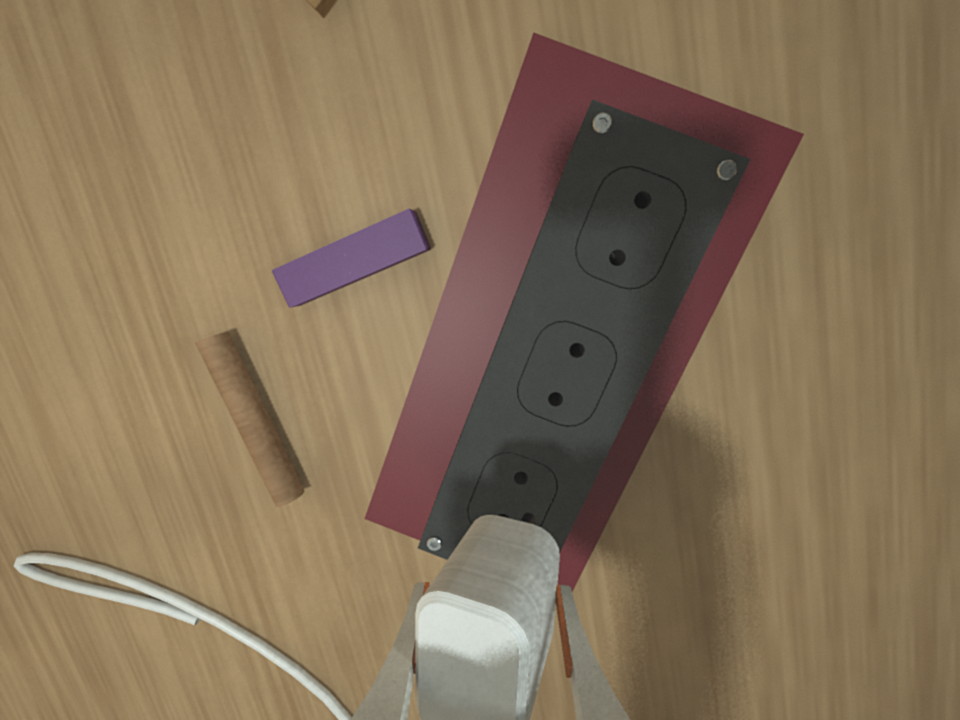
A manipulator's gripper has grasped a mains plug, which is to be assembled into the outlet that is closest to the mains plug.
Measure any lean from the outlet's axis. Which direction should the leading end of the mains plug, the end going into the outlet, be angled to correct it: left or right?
left

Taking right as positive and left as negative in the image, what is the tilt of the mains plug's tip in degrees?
15°

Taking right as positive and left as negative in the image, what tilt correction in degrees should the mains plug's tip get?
-15°

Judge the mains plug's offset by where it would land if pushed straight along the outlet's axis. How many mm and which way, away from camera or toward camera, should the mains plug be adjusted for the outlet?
2.8 mm toward the camera.

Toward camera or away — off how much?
2.8 mm away from the camera.

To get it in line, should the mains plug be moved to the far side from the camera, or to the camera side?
To the camera side, 2.8 mm.

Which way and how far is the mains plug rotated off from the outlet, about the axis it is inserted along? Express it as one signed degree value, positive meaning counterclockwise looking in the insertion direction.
+18°

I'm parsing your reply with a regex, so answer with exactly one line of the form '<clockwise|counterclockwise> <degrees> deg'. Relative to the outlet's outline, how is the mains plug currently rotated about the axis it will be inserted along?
counterclockwise 18 deg

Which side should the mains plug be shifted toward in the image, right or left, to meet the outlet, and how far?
Left, 5.9 mm

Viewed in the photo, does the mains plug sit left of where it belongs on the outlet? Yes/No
No
